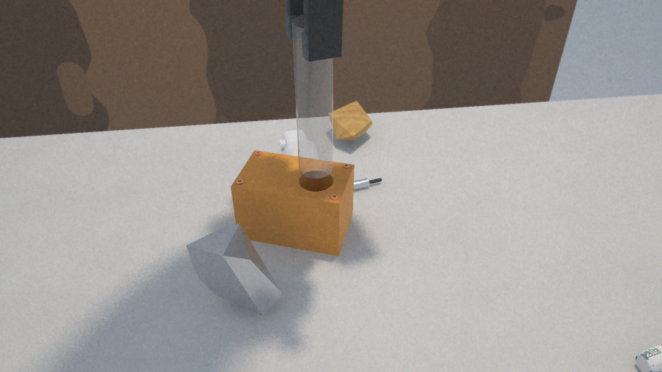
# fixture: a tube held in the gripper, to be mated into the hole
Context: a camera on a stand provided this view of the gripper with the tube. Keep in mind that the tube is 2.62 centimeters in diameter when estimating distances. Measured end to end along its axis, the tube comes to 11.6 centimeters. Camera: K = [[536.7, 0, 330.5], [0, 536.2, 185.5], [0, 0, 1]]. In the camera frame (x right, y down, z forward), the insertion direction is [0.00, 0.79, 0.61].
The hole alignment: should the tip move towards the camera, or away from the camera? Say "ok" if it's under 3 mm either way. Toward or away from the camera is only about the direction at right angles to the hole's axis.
ok

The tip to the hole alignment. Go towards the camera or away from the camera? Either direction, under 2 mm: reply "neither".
neither
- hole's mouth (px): (316, 180)
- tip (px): (315, 169)
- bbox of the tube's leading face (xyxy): [300, 160, 331, 178]
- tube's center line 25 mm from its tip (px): (315, 142)
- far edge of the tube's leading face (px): (315, 160)
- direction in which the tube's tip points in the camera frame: [0.00, 0.79, 0.61]
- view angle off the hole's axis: 53°
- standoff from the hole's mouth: 11 mm
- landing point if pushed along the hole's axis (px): (316, 180)
